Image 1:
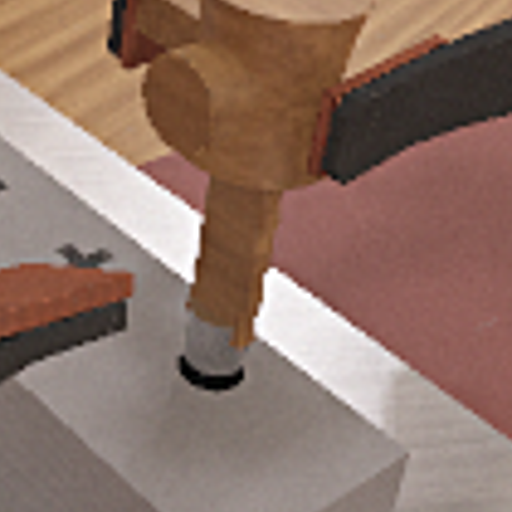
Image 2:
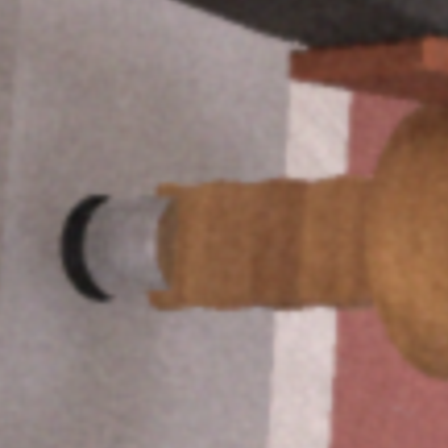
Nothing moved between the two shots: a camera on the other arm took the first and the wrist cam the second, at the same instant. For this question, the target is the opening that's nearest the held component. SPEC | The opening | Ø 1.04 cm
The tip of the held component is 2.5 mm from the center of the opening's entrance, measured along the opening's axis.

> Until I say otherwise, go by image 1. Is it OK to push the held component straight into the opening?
Yes. It's lined up and straight, so guide it straight in.
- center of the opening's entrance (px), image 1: [211, 368]
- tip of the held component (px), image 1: [213, 355]
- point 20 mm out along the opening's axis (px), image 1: [231, 262]
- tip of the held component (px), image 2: [120, 247]
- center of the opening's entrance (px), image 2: [101, 248]
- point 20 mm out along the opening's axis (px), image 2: [260, 244]
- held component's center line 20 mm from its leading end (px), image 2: [281, 244]
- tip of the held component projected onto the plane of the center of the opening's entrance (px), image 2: [101, 248]
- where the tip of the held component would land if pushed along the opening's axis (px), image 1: [211, 368]
